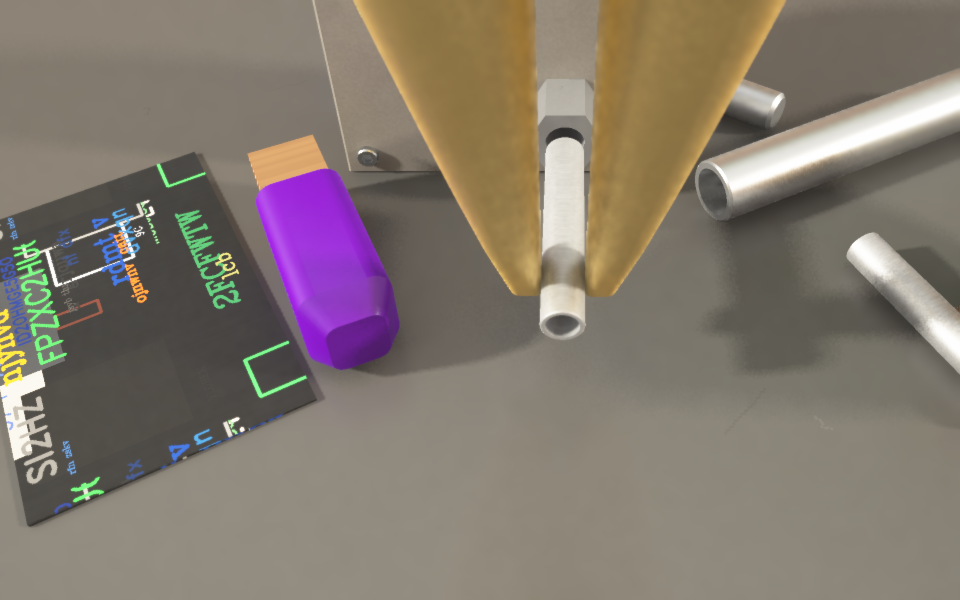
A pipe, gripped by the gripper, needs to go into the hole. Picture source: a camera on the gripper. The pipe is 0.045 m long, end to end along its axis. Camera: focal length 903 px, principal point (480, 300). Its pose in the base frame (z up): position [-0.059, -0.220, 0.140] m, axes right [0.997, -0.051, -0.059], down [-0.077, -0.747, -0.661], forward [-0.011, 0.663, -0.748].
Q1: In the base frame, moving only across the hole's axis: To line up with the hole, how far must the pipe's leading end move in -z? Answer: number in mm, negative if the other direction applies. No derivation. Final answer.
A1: +3.2

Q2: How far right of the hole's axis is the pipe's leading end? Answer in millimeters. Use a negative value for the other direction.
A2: 0.0

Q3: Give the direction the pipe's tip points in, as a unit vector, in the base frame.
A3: [0.12, 0.99, 0.00]

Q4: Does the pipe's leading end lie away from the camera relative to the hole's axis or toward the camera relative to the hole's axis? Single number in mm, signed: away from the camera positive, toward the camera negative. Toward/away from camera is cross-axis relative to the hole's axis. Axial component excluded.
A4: -3.2

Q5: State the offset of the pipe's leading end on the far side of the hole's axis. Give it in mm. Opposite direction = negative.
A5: -3.2

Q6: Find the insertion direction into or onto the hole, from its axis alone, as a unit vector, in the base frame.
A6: [0.12, 0.99, 0.00]

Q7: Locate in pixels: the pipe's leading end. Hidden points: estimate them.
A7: (564, 152)

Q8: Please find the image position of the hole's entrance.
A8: (564, 142)

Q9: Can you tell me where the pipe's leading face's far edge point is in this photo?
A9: (564, 167)

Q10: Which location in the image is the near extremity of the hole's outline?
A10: (565, 127)

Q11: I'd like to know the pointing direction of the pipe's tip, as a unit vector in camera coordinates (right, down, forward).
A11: [0.07, -0.75, 0.66]

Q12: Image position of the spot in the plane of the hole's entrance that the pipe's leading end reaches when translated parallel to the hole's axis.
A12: (565, 130)
